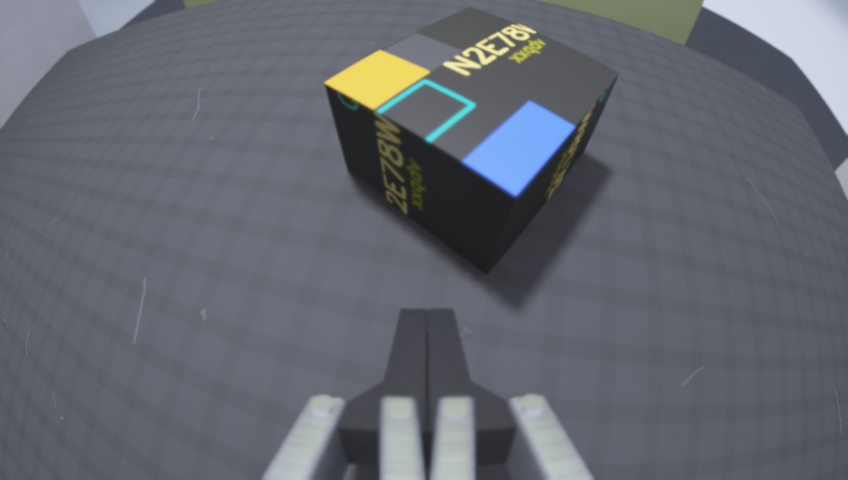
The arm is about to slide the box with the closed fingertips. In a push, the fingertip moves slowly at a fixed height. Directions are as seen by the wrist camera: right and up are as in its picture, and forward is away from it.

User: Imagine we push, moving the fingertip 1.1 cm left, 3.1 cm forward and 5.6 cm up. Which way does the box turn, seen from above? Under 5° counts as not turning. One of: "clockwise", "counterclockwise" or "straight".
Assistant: clockwise

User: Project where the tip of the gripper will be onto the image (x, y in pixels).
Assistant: [397, 161]

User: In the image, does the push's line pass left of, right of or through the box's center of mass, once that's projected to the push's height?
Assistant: Left of it
